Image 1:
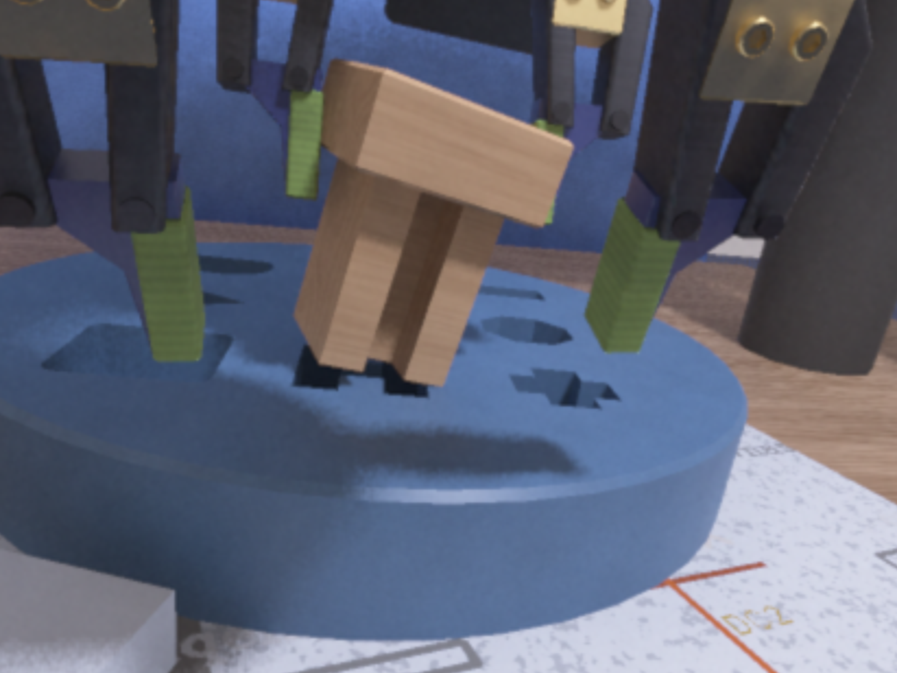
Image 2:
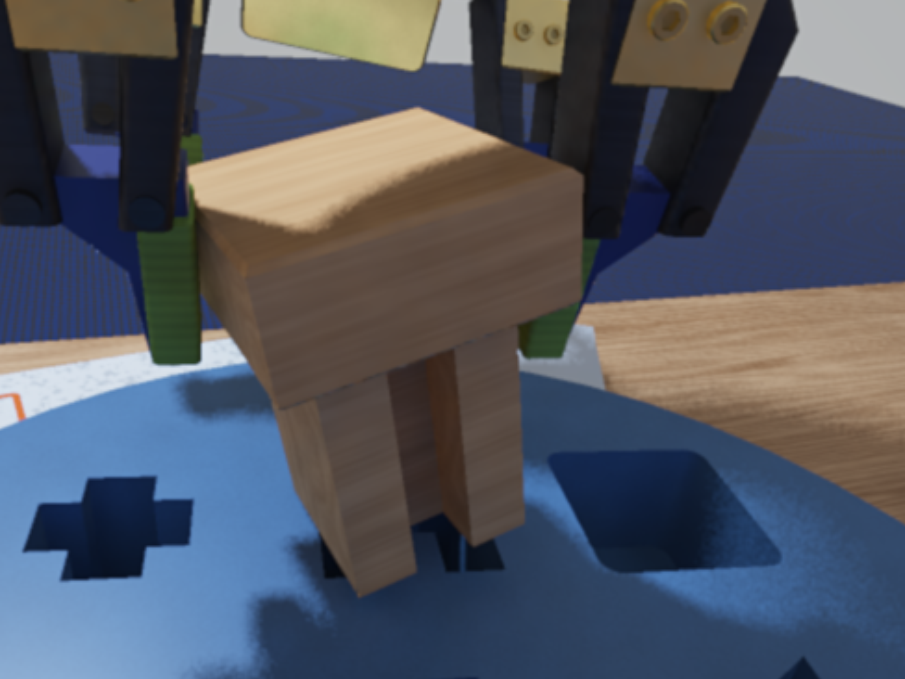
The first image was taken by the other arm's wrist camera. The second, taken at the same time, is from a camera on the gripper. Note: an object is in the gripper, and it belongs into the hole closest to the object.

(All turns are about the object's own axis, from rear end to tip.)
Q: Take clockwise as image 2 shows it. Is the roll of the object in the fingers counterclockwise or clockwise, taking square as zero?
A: counterclockwise
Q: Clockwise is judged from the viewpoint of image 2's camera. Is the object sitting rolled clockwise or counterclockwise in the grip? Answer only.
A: counterclockwise
